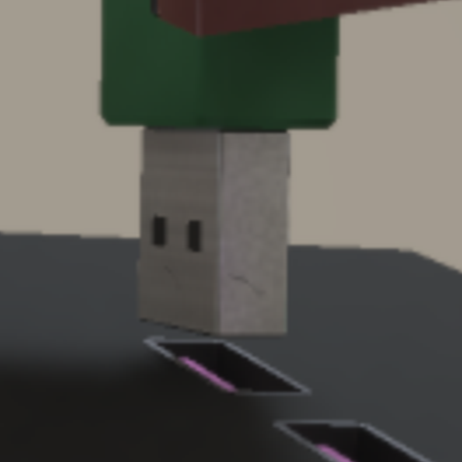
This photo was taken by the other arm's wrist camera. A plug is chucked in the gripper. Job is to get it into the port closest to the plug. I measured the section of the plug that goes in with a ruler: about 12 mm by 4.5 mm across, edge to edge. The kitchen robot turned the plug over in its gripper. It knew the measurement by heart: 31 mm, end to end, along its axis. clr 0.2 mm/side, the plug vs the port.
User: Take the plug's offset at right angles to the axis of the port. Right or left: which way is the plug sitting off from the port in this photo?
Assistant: left
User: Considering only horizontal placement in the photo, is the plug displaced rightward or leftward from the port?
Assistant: It's displaced leftward.
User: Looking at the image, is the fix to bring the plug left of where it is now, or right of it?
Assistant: The fix is to bring it right.
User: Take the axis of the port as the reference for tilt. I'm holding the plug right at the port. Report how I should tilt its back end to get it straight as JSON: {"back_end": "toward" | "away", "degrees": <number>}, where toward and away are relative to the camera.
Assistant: {"back_end": "toward", "degrees": 7}
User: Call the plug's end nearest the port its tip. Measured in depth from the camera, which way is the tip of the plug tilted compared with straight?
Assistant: Toward the camera
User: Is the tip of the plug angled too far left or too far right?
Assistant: Too far right
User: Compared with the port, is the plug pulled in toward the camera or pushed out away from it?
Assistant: Pulled in
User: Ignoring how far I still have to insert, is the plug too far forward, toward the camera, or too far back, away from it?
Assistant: It's too far forward.
